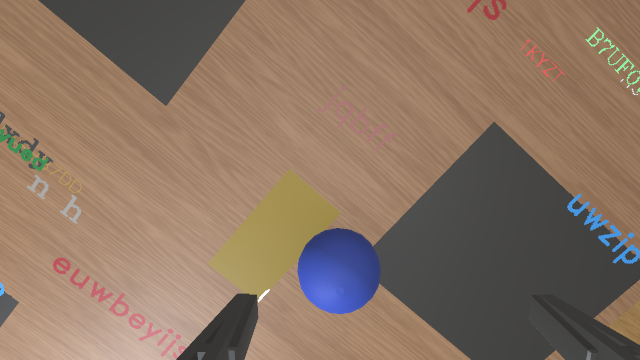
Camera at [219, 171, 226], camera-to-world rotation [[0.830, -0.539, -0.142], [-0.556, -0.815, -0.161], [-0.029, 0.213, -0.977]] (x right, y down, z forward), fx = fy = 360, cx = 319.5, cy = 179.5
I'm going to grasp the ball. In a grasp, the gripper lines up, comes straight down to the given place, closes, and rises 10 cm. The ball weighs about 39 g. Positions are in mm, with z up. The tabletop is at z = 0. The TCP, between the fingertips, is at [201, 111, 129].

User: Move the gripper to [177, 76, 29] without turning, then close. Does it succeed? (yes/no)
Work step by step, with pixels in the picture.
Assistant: Open fingertips: [292, 278] and [428, 278]
Their height above the table: 29 mm
Way in: clear.
The fingers overlap it by 21 mm from their tips.
Width at the pads: 47 mm
Once gripped, the pads press on it about 10° from head-on.
Weight: about 39 g
Center of mass: [338, 269], 3 mm horizontally from the middle of where it's gripped
The pads can hold that.
Answer: yes
